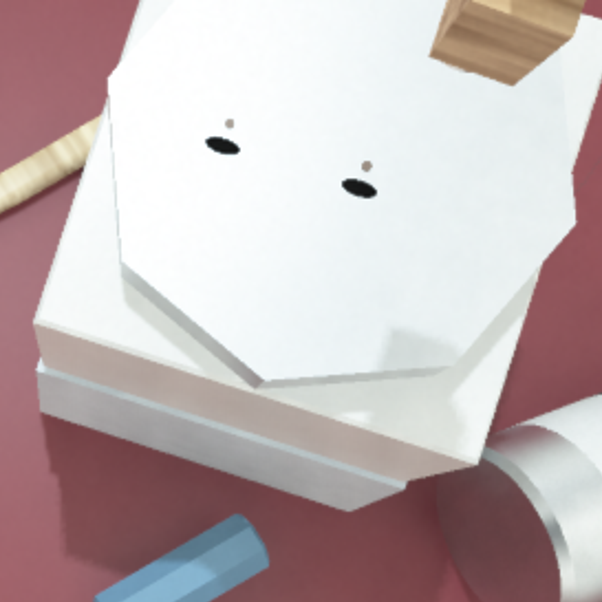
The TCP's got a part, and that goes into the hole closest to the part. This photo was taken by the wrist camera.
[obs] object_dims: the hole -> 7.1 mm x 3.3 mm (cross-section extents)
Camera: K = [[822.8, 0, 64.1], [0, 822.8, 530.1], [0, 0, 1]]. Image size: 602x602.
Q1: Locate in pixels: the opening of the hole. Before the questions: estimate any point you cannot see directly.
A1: (359, 188)
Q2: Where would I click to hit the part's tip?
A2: (457, 60)
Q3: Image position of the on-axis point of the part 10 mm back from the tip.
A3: (498, 14)
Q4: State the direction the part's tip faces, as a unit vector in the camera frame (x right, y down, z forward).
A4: [-0.03, 0.02, 1.00]
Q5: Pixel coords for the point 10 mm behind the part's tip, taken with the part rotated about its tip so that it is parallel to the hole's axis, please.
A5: (493, 13)
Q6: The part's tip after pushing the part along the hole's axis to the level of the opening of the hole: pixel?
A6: (356, 194)
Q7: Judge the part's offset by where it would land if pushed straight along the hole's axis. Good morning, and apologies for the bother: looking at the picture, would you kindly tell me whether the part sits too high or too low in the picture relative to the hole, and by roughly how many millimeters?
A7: Too low, by 1.2 mm
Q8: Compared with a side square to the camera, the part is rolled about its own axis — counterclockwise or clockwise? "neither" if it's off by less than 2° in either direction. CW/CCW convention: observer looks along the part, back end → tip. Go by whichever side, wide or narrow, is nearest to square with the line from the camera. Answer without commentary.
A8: Counterclockwise
